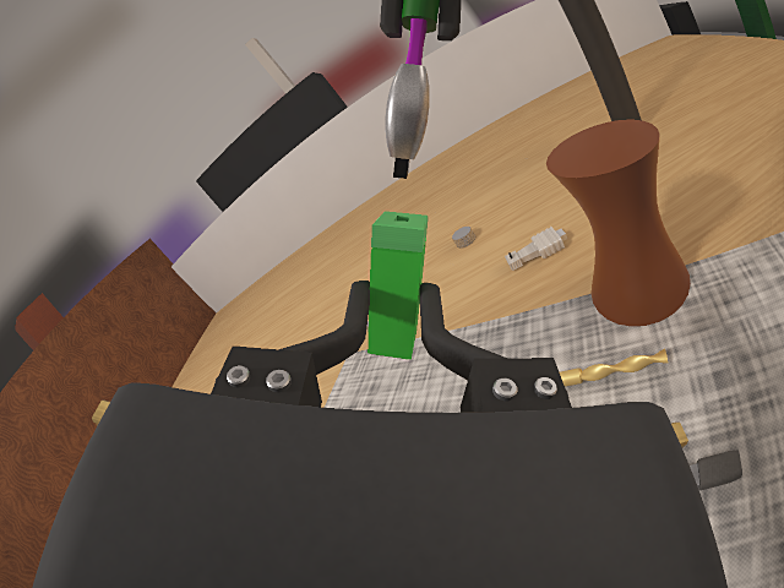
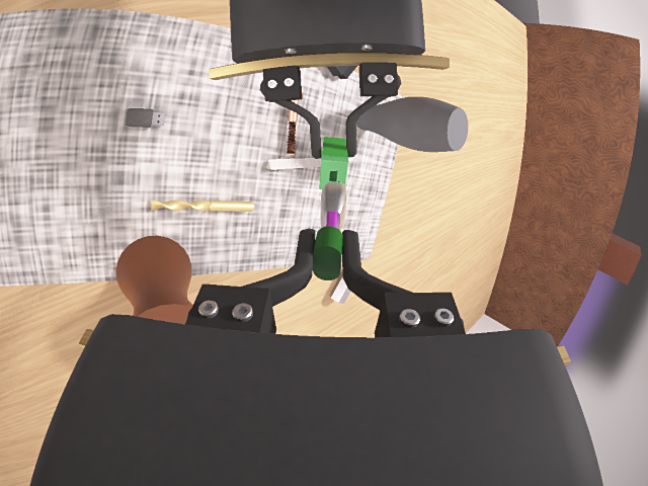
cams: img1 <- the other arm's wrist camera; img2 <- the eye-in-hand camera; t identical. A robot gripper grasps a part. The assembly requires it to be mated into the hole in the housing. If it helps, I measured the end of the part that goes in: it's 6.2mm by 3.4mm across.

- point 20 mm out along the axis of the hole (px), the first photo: [407, 142]
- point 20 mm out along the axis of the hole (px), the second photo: [333, 196]

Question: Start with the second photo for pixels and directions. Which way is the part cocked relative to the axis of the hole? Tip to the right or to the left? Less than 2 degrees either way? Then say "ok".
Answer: right

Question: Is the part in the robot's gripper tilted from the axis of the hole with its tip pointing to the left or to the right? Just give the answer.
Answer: right

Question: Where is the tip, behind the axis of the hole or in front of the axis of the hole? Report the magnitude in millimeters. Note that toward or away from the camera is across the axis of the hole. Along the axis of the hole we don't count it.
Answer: 0 mm

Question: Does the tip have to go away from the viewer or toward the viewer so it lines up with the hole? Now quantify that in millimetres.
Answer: 0 mm

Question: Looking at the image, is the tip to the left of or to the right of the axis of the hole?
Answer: right

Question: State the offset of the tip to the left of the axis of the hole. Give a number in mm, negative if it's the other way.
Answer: -1
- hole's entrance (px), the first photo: [402, 218]
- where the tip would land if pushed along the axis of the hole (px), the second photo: [335, 176]
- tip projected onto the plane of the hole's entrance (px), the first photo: [397, 218]
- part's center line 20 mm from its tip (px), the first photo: [409, 100]
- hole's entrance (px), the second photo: [333, 176]
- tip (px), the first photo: [400, 177]
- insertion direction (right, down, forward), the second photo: [0.03, -0.61, 0.79]
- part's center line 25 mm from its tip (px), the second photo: [332, 217]
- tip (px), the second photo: [335, 187]
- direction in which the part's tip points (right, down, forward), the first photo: [-0.11, 0.89, 0.44]
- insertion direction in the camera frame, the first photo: [-0.06, 0.90, 0.43]
